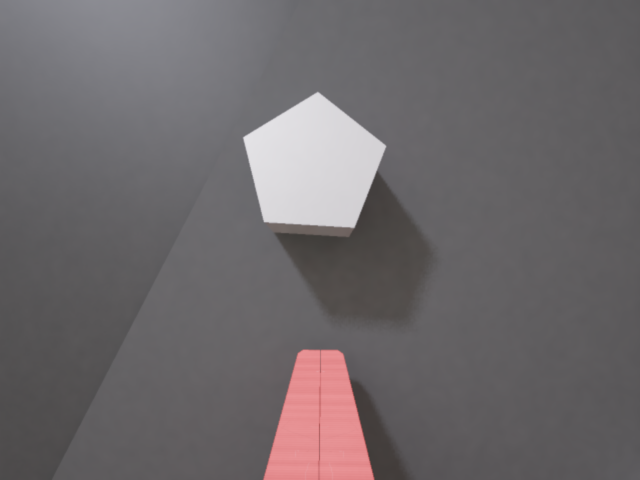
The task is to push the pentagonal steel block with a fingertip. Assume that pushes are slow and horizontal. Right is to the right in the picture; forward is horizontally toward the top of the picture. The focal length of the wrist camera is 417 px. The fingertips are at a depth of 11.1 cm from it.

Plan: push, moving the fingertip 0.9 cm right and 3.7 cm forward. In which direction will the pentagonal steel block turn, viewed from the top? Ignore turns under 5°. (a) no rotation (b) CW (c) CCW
c

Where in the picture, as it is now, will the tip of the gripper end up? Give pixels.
(353, 220)

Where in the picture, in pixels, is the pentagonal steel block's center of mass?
(313, 174)

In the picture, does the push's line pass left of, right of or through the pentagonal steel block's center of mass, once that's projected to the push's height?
Right of it
